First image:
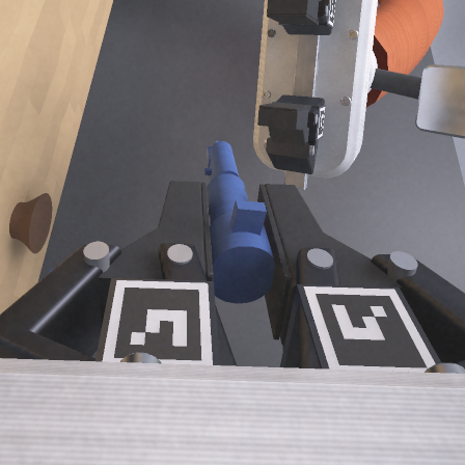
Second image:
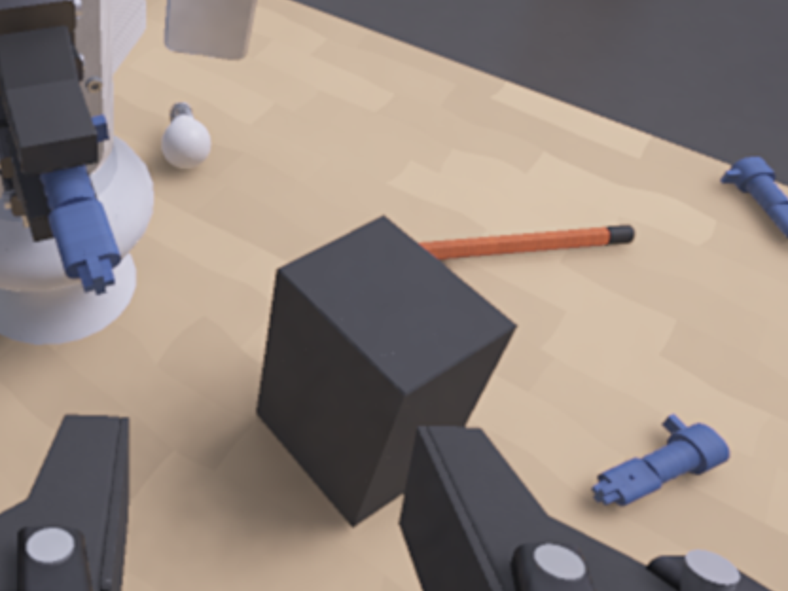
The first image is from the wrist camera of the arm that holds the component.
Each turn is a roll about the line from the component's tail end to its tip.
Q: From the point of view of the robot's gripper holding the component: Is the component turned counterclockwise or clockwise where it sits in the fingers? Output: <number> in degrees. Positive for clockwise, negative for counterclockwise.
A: 6
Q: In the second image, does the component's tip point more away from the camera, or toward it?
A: toward
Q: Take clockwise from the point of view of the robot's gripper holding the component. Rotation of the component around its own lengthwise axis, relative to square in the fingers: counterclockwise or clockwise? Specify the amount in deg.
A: 6° clockwise
